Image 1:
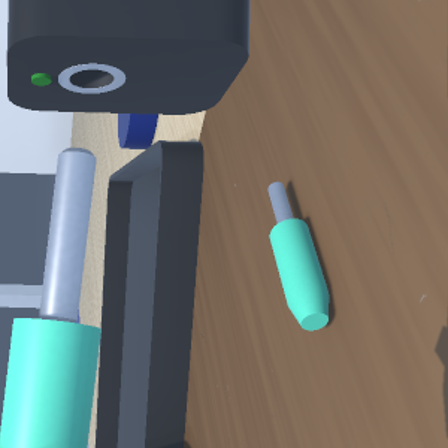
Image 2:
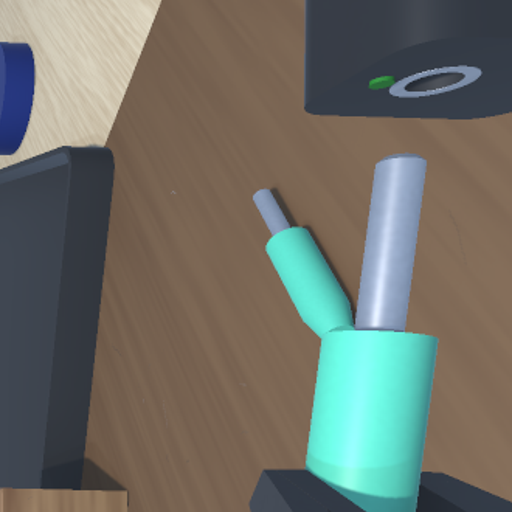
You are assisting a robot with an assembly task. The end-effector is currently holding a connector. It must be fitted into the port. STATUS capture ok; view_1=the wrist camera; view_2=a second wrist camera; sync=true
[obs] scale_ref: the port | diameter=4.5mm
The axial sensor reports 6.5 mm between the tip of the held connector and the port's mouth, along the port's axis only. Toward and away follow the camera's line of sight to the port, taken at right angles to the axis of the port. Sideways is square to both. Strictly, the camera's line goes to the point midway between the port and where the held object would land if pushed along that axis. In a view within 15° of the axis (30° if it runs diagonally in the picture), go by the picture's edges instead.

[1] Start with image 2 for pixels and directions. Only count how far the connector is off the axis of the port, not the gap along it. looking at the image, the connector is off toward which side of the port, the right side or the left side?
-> the left side

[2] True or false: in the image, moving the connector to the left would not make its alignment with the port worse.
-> False

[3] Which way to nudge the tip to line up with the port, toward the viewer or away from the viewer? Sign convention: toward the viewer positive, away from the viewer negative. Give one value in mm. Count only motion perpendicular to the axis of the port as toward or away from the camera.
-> 1.3
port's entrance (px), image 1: x=91, y=79
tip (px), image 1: x=78, y=151
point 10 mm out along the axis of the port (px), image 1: x=89, y=177
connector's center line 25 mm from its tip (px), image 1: x=49, y=391
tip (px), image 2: x=401, y=157
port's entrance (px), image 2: x=433, y=82
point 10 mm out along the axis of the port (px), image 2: x=433, y=184
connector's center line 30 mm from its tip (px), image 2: x=362, y=455
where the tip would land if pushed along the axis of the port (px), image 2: x=402, y=92
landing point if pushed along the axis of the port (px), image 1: x=79, y=89

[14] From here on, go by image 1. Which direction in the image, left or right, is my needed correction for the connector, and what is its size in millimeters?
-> Right, 1.2 mm

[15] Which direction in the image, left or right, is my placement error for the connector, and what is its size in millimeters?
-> Left, 1.2 mm
